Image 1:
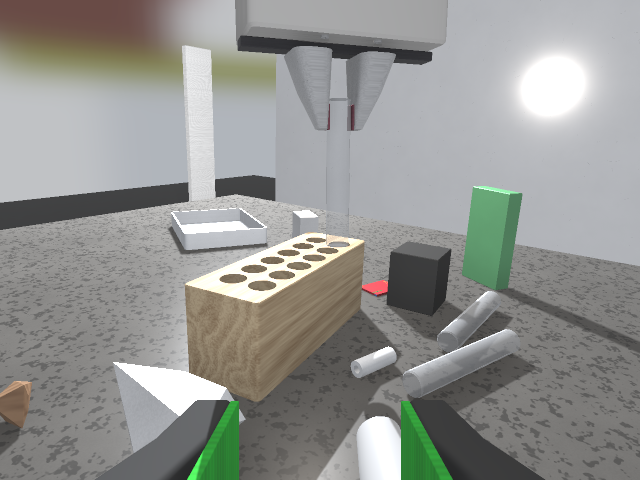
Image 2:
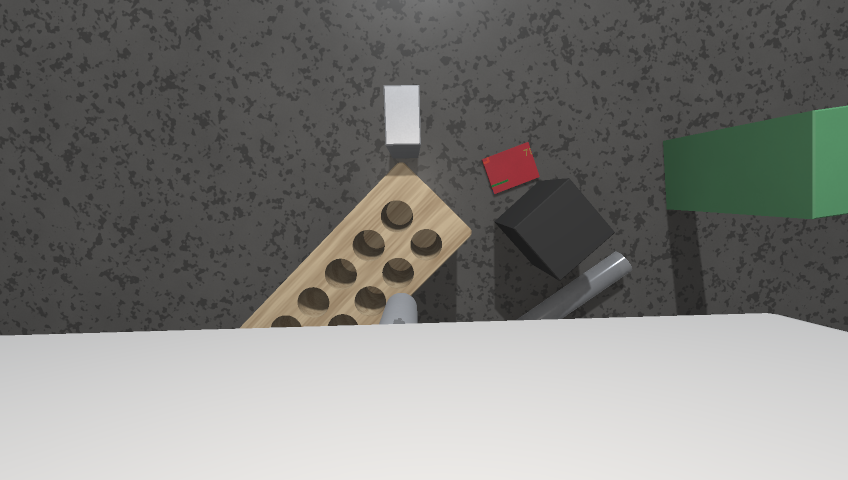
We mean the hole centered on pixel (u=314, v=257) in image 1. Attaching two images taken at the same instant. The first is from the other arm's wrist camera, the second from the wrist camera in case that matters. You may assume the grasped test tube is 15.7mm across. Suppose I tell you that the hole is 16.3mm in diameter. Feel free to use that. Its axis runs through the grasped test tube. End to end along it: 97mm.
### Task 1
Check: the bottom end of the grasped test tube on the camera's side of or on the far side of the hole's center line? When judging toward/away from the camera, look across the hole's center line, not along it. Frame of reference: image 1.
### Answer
far side
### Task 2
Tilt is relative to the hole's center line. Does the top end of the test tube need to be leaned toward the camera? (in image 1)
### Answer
Yes
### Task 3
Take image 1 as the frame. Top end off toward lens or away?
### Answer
away
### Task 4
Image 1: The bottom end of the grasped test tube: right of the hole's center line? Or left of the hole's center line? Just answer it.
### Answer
right
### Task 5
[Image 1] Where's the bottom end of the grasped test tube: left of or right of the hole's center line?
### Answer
right
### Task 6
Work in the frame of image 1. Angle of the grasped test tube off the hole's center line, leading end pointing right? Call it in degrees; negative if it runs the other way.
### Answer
1.9
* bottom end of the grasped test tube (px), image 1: (337, 245)
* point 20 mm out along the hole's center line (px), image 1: (315, 229)
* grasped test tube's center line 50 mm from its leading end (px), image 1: (338, 172)
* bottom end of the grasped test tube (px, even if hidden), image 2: (401, 308)
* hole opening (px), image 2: (370, 301)
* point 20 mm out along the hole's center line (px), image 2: (365, 314)
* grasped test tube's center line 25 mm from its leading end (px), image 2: (399, 321)
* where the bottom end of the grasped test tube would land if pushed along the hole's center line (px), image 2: (401, 303)
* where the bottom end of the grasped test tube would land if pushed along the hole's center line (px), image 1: (336, 256)
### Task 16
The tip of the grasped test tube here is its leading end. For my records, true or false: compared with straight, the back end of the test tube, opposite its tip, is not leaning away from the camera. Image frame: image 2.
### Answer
True
